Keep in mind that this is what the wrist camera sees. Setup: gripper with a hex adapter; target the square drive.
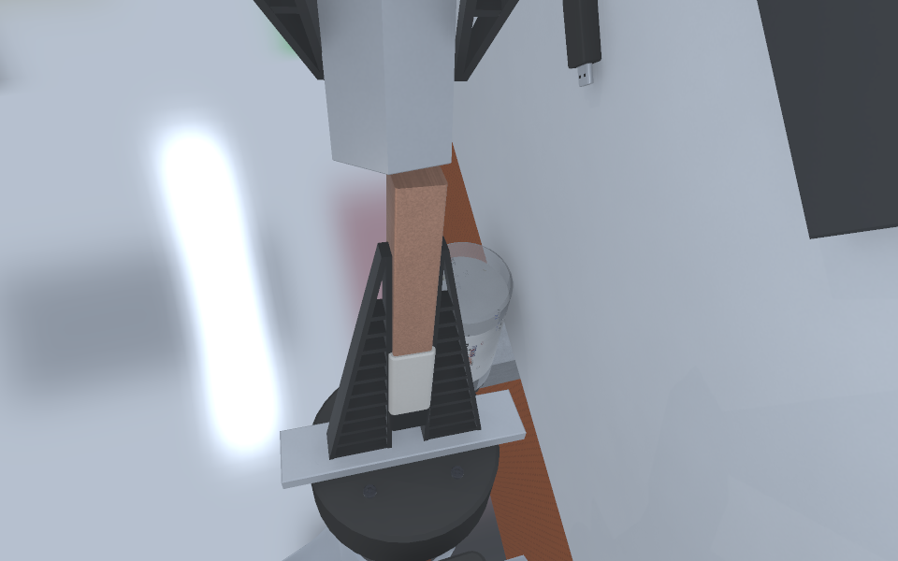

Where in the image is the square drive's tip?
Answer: (416, 172)
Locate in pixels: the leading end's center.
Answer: (395, 150)
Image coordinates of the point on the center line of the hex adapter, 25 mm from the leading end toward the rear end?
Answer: (391, 31)
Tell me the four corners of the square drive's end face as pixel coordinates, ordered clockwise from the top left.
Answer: (385, 160), (435, 156), (448, 184), (395, 189)
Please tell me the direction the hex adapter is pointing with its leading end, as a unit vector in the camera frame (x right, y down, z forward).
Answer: [-0.02, 0.84, 0.54]
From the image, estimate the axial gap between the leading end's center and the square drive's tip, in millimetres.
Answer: 6.2 mm
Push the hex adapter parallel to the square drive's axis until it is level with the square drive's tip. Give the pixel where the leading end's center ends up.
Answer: (394, 173)
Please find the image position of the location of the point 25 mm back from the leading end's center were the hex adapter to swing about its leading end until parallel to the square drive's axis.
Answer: (396, 37)
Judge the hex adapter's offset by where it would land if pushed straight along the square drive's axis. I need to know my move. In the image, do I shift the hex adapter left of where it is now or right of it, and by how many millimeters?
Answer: Right of it, 5.1 mm
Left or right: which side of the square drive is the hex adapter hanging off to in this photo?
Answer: left
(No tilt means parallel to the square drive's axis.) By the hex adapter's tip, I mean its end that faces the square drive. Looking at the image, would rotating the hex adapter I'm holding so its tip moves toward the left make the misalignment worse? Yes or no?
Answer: No
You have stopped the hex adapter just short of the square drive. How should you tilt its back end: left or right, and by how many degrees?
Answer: Right, 3°
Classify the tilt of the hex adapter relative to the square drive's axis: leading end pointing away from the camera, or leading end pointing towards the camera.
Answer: towards
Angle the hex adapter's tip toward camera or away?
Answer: away
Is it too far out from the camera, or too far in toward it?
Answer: Too far in toward the camera, 1.1 mm.
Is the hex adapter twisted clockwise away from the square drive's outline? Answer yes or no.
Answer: Yes
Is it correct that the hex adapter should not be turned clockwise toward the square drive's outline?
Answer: Yes
